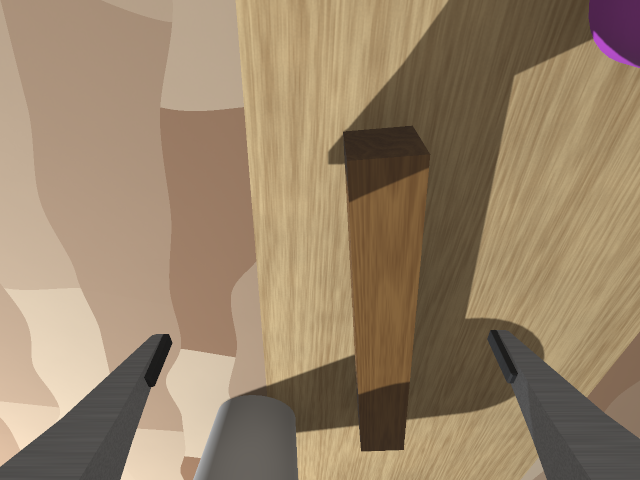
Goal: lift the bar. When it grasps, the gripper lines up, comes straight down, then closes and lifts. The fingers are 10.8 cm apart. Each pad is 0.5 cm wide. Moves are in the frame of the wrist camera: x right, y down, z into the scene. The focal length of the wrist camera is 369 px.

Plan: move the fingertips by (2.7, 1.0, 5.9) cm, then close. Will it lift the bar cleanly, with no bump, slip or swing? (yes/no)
yes

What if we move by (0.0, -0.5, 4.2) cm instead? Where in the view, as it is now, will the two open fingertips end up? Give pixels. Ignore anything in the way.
(208, 302) and (445, 298)

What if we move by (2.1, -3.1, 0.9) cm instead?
(237, 246) and (534, 241)

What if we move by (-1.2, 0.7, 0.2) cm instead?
(139, 355) and (449, 352)

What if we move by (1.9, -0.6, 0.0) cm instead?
(225, 319) and (544, 315)

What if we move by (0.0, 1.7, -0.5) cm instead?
(165, 392) and (494, 389)

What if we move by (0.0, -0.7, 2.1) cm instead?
(192, 307) and (464, 303)

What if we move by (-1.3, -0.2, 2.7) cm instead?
(166, 315) and (426, 311)

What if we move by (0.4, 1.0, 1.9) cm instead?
(200, 349) and (475, 346)
